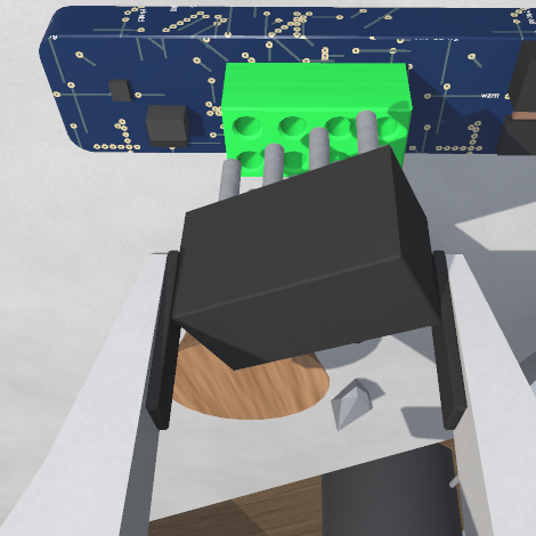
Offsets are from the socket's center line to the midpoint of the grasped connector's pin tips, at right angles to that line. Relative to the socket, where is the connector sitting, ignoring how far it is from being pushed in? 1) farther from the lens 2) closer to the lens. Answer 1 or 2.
2
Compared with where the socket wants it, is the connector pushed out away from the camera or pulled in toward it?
Pulled in
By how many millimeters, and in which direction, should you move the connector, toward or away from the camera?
4.8 mm away from the camera
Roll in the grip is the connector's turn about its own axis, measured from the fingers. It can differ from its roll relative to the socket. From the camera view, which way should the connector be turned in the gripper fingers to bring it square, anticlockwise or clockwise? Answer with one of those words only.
clockwise
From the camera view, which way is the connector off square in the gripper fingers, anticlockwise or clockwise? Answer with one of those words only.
anticlockwise
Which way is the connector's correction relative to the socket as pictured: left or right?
Right
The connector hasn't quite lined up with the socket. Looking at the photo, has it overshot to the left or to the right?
It has overshot to the left.
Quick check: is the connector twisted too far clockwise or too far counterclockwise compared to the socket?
counterclockwise
